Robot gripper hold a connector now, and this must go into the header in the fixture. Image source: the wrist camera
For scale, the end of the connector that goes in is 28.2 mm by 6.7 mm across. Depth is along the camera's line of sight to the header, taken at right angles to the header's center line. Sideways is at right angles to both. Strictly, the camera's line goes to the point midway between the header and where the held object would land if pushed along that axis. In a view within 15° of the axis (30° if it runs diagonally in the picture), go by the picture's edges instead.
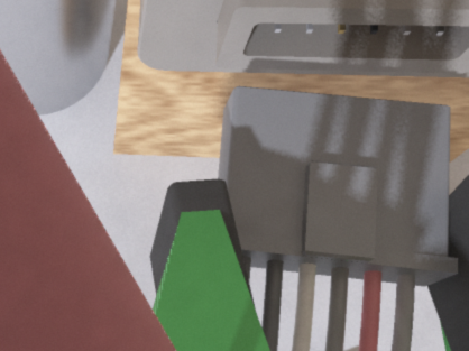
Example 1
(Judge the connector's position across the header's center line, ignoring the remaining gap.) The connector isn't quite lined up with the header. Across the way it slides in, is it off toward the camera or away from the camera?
away
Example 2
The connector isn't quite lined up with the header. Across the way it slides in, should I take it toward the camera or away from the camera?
toward
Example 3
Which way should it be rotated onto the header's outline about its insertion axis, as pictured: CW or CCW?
CCW
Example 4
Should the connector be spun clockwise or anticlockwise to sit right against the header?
anticlockwise
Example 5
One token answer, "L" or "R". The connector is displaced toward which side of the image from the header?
L
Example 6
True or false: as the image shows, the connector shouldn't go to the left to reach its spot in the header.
True
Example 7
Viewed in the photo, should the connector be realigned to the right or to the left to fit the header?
Right
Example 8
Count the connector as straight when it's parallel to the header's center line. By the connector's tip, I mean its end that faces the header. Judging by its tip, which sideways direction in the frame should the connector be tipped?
Left
